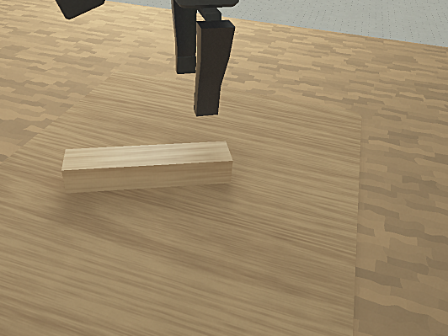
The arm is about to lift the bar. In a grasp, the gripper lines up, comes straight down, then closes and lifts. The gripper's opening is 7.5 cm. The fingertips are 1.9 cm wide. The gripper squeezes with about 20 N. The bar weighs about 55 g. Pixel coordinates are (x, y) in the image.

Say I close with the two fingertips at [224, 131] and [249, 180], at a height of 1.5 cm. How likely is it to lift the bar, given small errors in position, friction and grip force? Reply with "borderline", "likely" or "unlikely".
borderline
